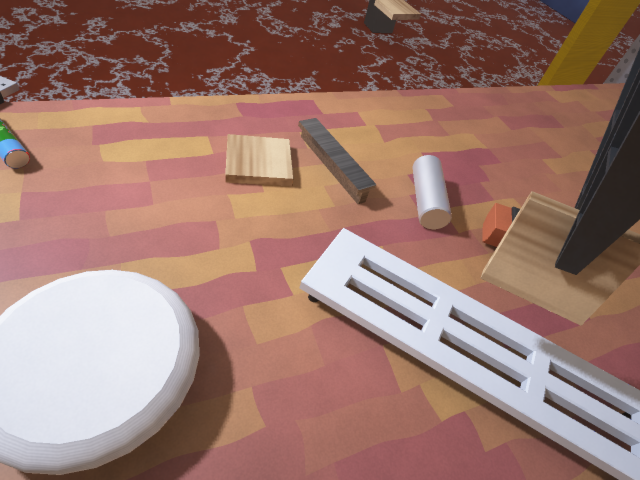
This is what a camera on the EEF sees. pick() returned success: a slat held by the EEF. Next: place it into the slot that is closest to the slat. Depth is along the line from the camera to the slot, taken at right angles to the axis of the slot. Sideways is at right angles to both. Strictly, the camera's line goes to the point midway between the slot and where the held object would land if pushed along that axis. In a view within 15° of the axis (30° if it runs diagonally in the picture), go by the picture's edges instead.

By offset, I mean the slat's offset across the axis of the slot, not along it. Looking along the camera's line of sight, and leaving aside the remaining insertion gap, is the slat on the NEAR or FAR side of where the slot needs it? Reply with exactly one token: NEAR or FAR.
NEAR

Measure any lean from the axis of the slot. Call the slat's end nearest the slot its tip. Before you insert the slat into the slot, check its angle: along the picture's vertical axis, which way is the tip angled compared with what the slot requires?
Down

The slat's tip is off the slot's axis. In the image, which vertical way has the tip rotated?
Down

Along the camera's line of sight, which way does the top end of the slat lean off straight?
Away from the camera

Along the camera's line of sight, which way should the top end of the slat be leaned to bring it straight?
Toward the camera
